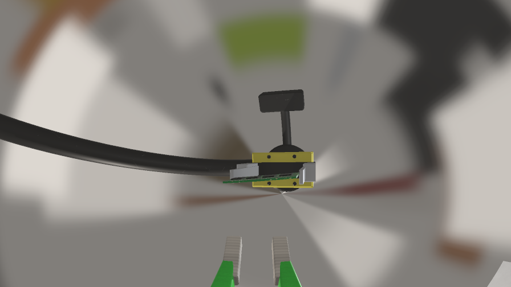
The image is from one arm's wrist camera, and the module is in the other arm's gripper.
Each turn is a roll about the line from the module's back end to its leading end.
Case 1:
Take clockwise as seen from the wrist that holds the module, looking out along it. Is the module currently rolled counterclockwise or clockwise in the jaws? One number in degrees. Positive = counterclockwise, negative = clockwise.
-5
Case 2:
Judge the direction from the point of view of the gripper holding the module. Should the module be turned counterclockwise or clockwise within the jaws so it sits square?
Counterclockwise
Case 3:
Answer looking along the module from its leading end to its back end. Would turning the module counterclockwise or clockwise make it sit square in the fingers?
Clockwise
